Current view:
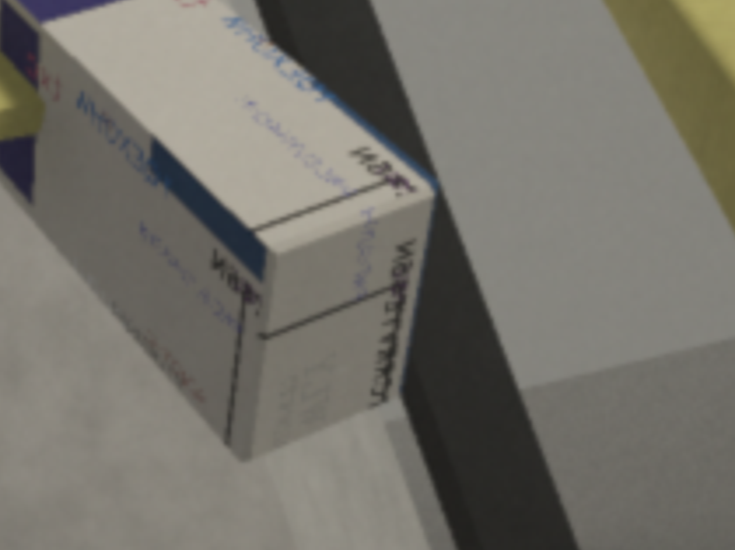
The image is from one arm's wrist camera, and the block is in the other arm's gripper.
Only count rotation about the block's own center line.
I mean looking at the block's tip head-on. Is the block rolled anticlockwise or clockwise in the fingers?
Anticlockwise
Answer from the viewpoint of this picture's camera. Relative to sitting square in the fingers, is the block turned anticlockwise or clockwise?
Anticlockwise
